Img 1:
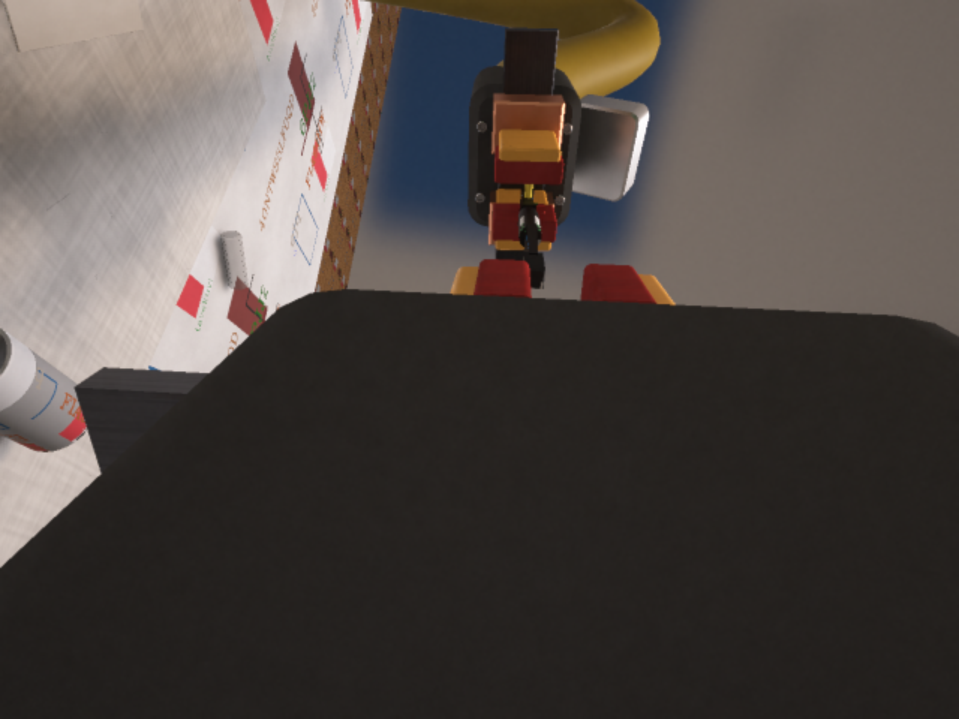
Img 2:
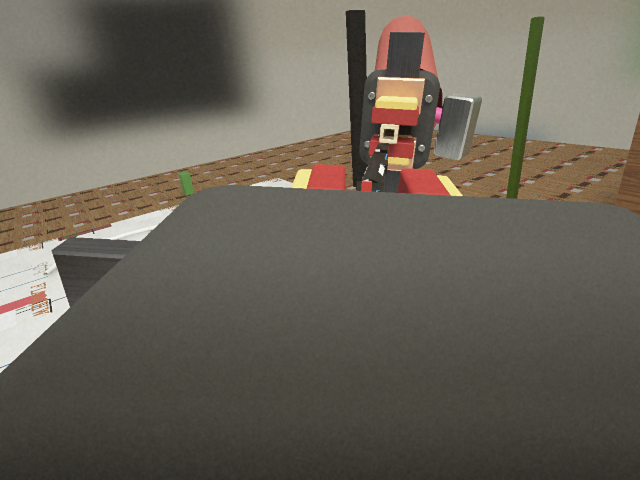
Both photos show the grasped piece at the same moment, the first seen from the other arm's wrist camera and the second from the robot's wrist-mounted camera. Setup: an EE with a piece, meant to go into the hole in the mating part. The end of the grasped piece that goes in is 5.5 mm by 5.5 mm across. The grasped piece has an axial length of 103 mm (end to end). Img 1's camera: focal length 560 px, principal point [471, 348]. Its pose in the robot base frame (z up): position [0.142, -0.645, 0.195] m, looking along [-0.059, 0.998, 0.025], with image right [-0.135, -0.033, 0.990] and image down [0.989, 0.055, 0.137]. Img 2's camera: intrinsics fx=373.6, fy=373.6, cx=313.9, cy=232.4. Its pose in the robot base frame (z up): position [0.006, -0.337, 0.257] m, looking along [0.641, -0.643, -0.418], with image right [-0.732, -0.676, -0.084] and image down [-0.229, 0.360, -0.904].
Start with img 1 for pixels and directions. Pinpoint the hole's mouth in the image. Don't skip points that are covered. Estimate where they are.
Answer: [548, 328]

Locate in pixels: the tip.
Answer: [534, 279]

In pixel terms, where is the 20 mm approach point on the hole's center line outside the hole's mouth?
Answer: [544, 296]

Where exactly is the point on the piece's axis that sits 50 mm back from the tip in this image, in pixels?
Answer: [529, 231]

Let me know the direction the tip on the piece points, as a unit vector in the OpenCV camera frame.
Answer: [-0.07, 0.44, -0.90]

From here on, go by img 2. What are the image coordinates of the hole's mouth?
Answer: [388, 134]

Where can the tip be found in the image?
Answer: [383, 148]

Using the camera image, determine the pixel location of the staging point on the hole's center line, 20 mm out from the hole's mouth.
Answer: [386, 140]

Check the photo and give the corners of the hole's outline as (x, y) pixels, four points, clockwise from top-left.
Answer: [384, 128], [394, 129], [393, 140], [383, 139]

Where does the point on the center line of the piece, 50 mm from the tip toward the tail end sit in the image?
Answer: [375, 173]

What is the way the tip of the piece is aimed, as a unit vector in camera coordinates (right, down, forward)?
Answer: [0.23, -0.40, 0.89]

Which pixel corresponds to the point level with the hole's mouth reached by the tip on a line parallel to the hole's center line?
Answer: [387, 137]

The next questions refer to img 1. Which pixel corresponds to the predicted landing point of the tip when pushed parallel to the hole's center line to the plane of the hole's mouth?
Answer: [539, 330]

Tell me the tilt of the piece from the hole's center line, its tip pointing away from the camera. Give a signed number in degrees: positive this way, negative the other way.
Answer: 1

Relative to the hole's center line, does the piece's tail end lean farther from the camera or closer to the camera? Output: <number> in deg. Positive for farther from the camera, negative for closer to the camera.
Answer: -1

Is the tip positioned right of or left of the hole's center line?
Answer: Left

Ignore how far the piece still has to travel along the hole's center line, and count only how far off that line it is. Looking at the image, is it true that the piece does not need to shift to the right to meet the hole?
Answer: No
